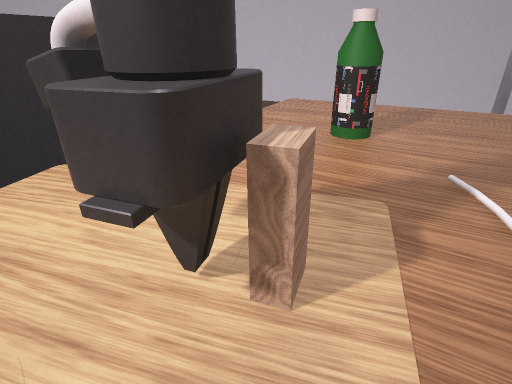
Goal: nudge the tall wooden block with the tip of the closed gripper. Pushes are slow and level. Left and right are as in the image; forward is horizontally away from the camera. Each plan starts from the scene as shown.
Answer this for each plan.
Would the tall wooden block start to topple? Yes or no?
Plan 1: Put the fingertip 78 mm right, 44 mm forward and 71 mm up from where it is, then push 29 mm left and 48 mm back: Yes
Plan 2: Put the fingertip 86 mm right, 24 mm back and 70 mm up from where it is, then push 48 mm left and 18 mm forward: Yes
